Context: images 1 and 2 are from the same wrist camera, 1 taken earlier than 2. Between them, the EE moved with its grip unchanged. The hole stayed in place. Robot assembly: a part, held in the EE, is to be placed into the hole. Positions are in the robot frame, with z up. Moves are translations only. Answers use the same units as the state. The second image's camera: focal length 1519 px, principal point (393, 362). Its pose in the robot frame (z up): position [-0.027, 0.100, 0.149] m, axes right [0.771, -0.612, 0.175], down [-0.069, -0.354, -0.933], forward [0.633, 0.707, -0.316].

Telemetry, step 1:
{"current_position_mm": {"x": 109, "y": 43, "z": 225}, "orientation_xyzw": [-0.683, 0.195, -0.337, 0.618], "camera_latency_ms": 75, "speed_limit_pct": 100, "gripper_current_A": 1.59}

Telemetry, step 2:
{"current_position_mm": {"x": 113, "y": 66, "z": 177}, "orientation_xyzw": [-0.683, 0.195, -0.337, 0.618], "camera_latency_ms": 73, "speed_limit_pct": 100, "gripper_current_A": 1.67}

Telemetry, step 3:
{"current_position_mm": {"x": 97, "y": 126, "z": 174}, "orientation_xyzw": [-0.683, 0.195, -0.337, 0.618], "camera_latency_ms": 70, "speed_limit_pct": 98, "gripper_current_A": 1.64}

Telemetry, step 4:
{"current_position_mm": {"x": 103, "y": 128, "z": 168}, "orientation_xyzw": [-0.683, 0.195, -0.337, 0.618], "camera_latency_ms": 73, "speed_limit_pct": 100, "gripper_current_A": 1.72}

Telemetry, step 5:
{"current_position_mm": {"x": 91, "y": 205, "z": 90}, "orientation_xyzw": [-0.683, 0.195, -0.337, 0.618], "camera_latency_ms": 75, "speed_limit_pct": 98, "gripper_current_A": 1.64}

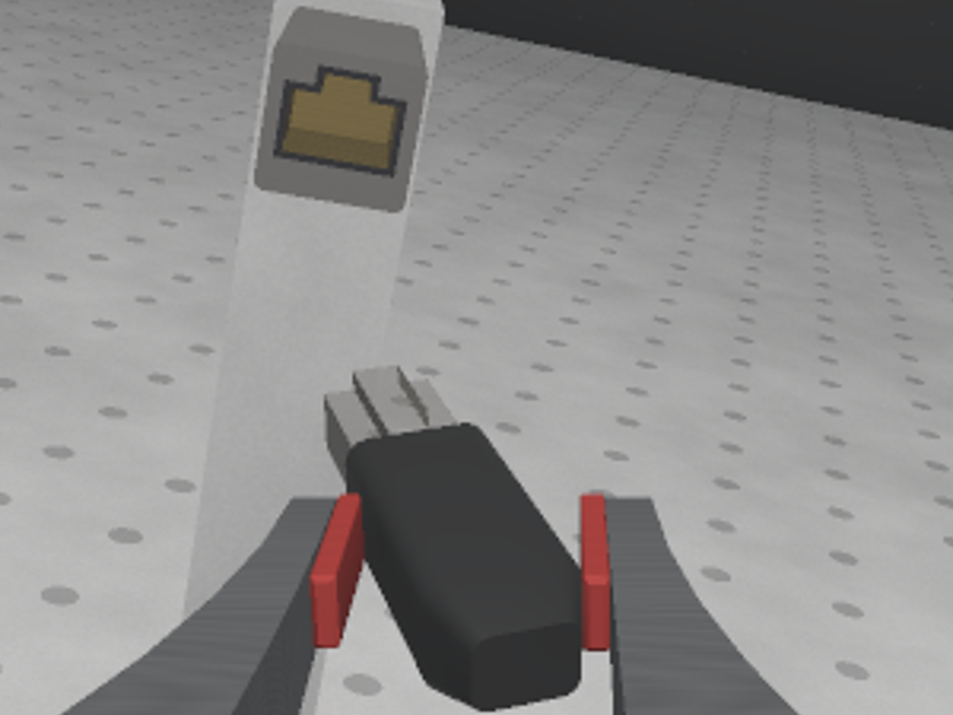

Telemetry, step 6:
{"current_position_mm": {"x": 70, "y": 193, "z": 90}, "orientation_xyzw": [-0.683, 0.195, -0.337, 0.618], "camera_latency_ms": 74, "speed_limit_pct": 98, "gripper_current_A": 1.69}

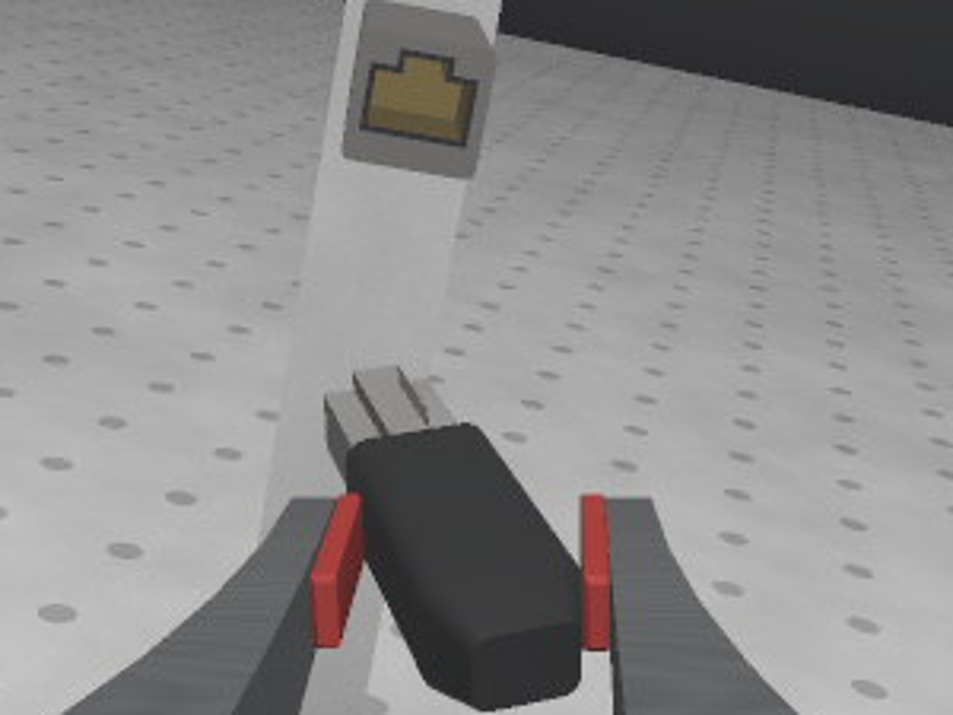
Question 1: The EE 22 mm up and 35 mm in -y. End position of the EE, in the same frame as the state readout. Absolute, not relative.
{"x": 70, "y": 158, "z": 112}
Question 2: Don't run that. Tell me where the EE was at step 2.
{"x": 113, "y": 66, "z": 177}
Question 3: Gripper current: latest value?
1.69 A
